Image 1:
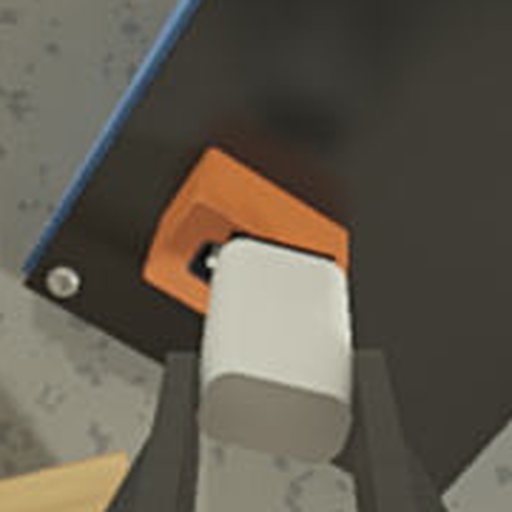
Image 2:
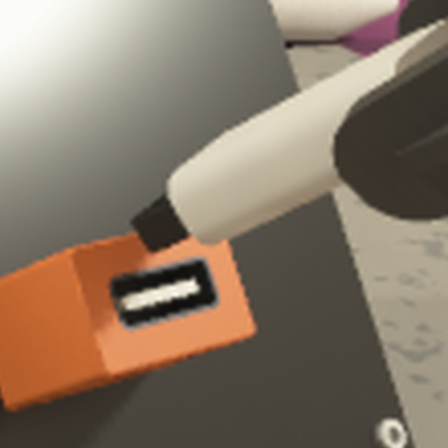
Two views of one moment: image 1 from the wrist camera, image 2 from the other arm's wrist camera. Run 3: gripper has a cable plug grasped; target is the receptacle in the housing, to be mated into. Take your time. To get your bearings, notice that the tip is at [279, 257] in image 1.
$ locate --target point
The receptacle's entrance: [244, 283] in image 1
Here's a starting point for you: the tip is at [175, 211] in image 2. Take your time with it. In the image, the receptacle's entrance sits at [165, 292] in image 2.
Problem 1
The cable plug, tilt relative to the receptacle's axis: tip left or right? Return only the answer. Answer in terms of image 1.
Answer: Left
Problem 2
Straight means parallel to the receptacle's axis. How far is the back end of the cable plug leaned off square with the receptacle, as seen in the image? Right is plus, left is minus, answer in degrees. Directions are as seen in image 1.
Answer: 2°
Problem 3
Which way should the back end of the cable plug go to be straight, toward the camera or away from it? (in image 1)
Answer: Away from the camera, by 2°.
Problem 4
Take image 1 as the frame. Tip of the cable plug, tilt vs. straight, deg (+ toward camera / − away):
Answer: -2°
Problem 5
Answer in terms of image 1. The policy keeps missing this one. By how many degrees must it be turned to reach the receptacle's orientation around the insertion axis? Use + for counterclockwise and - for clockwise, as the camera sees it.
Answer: -18°
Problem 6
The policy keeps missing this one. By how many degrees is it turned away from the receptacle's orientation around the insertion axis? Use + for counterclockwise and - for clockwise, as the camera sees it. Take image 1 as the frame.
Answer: 18°
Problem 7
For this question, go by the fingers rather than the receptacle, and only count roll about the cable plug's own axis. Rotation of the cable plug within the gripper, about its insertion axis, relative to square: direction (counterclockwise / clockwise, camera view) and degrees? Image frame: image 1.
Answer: clockwise, 15°
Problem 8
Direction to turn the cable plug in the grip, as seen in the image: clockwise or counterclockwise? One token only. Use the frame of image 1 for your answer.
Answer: counterclockwise
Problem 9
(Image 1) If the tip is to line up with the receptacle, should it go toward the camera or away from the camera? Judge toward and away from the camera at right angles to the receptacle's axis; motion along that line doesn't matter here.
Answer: Away
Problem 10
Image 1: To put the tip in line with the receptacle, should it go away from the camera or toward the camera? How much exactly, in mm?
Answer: Away, 8.0 mm
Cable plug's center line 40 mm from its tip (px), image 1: [275, 395]
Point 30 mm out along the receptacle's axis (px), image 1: [226, 385]
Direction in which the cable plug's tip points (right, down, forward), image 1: [0.00, -0.45, 0.89]
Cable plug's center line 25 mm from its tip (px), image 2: [316, 140]
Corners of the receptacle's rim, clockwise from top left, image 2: [110, 282], [204, 259], [218, 302], [124, 327]
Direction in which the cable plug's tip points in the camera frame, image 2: [-0.55, 0.26, 0.79]
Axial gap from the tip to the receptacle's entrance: 5.3 mm
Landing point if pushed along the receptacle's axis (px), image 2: [148, 223]
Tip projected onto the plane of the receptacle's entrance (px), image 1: [281, 242]
